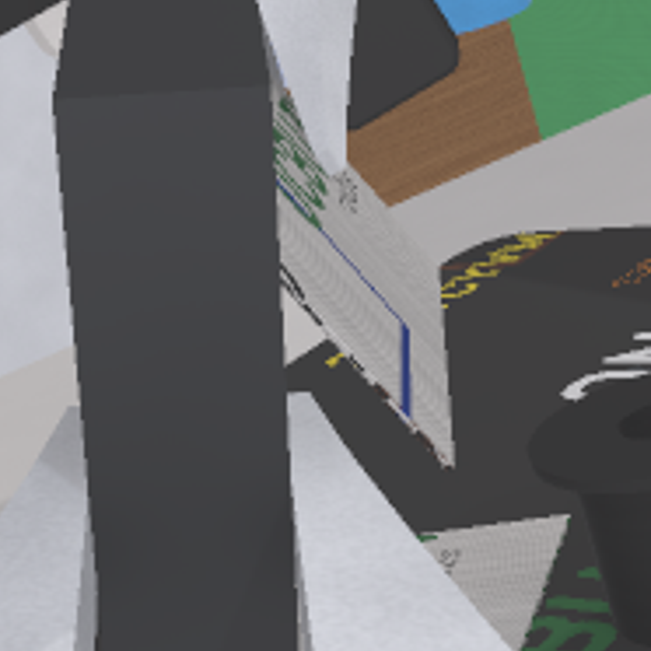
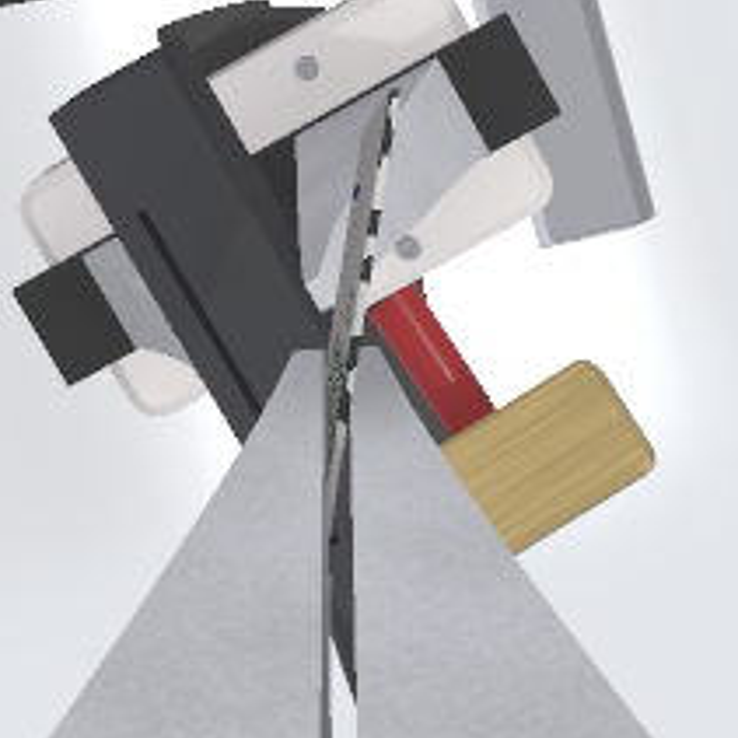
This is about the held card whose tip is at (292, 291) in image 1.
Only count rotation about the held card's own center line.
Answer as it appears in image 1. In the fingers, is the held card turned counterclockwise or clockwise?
counterclockwise
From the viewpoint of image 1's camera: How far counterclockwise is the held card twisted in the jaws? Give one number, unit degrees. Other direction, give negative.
12
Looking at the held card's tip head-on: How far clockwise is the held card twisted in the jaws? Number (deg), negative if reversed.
-12
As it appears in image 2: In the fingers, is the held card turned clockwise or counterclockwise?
clockwise
